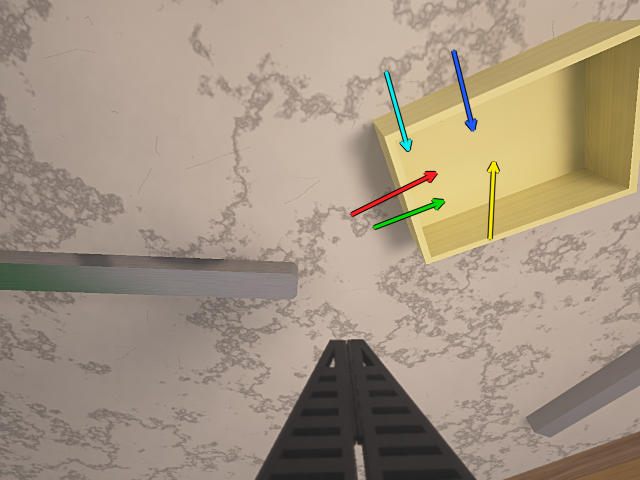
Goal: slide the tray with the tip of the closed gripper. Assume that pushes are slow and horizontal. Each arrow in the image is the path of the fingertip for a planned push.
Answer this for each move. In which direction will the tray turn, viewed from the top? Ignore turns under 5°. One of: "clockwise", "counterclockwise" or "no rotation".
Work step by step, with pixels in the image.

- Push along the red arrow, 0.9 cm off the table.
Center of mass: (495, 152)
Path: (352, 214) to (434, 173)
Looking along the push, its line passes 0.2 cm left of the center of mass.
That leaves almost no lever to turn it.
Answer: no rotation
